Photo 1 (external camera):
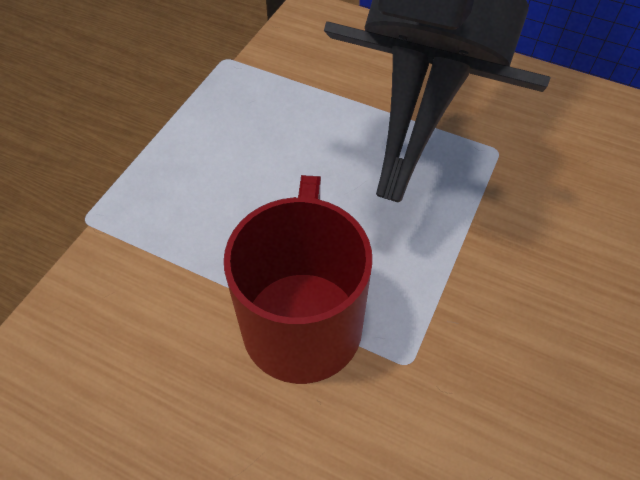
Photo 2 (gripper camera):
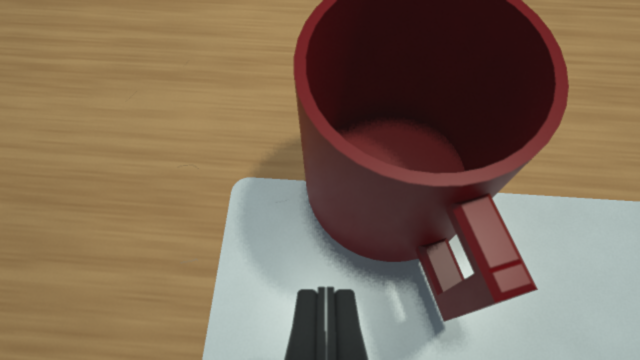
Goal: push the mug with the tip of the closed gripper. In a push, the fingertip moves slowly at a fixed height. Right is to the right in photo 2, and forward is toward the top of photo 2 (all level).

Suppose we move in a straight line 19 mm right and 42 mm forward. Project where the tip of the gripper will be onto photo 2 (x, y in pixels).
(387, 165)

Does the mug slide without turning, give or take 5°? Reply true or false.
true

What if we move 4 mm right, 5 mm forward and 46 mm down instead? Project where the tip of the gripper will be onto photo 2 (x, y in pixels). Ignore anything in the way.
(336, 311)

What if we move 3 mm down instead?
(326, 310)

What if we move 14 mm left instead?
(272, 309)

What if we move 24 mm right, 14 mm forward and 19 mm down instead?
(402, 270)

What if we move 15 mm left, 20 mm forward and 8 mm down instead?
(275, 242)

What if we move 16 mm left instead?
(266, 309)

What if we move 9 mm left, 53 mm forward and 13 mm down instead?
(299, 151)
